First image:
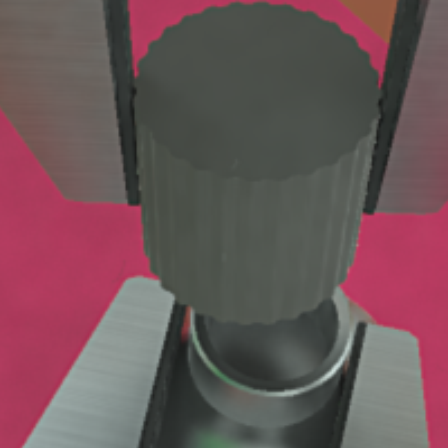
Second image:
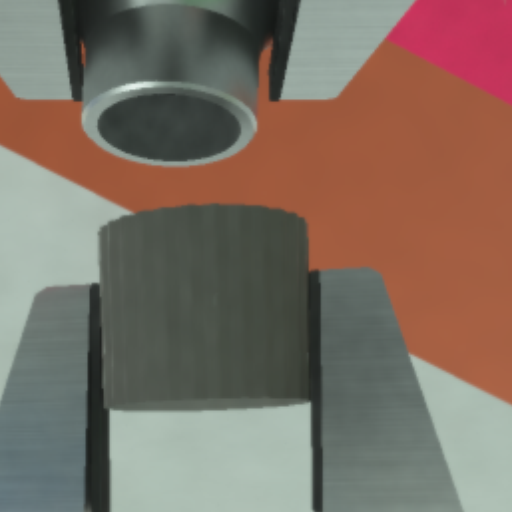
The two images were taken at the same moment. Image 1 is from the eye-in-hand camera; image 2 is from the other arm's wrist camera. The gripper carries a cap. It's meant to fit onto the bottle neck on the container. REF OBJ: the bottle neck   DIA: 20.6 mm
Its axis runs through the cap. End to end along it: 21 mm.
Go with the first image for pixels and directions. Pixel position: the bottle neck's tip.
[272, 320]
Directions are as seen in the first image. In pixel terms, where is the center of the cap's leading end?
[249, 239]
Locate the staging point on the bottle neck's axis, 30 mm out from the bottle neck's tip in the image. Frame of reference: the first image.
[302, 158]
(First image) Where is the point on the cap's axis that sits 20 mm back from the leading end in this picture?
[257, 94]
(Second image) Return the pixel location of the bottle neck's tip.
[169, 129]
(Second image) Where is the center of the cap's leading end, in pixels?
[202, 230]
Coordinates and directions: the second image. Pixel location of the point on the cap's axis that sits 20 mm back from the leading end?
[206, 398]
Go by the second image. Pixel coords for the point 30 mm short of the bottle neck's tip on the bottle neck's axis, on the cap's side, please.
[157, 381]
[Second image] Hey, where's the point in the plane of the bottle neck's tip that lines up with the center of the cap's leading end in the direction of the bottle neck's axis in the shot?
[206, 143]
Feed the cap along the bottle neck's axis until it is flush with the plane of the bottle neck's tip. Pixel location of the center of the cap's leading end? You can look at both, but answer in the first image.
[242, 291]
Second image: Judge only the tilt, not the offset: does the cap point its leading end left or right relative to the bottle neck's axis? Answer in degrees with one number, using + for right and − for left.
-4
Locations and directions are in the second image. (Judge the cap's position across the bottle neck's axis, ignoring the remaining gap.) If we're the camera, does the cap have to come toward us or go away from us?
toward us
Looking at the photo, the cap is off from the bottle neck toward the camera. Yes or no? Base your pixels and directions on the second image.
No
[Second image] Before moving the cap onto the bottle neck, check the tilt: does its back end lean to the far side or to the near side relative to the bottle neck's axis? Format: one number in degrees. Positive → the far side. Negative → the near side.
8
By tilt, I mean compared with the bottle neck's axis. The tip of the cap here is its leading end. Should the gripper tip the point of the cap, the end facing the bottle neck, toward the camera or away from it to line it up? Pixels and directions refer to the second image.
Away from it
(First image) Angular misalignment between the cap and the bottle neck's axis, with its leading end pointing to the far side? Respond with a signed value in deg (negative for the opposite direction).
-8
